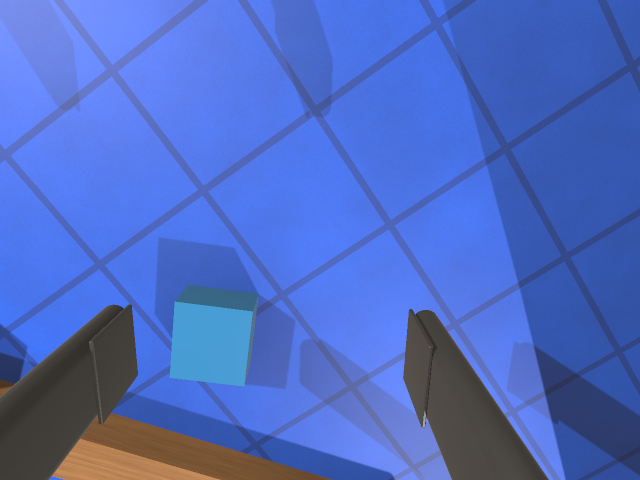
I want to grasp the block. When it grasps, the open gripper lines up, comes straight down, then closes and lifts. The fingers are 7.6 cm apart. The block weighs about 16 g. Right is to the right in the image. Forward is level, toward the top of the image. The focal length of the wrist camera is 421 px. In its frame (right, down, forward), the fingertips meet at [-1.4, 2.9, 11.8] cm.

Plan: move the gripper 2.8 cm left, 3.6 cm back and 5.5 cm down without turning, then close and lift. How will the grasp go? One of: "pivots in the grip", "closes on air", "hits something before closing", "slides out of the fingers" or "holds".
holds

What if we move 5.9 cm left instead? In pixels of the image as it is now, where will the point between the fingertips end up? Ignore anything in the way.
[60, 344]
